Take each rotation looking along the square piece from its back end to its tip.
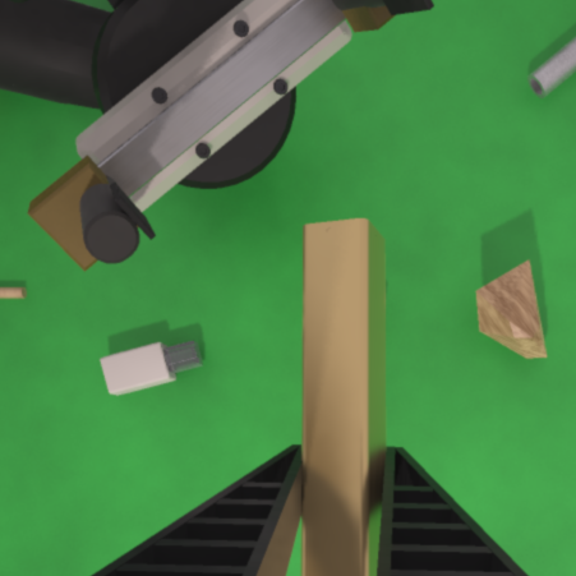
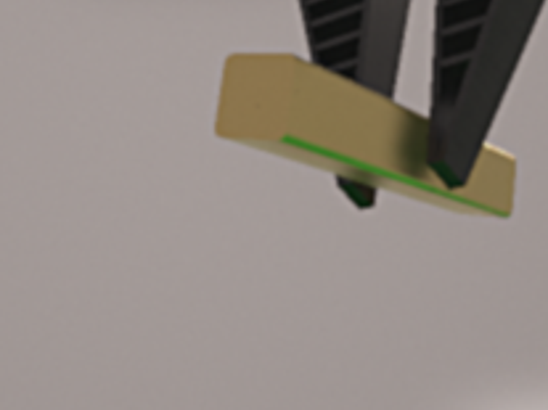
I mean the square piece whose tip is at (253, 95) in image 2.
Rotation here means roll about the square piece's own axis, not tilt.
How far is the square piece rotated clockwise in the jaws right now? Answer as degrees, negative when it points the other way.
-16
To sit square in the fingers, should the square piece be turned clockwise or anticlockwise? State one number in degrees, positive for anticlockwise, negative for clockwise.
-16
